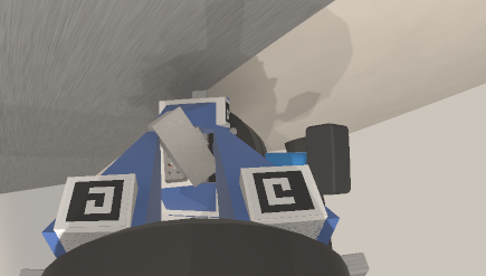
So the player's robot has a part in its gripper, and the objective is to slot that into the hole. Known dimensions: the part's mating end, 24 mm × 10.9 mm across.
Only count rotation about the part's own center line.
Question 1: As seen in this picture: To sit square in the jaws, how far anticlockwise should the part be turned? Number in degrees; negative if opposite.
-32
